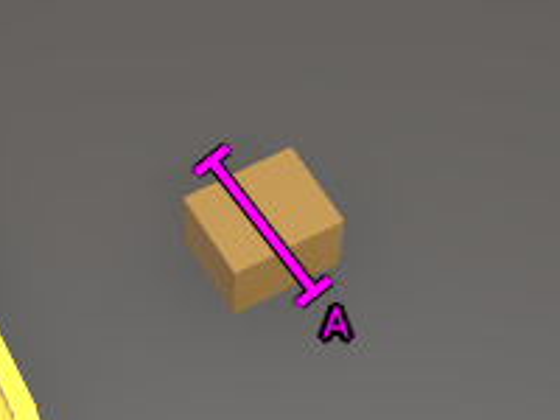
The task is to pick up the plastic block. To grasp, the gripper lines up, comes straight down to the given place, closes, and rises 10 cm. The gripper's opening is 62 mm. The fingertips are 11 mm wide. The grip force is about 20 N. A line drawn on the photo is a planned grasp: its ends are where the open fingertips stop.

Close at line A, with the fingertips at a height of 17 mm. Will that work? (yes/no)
yes
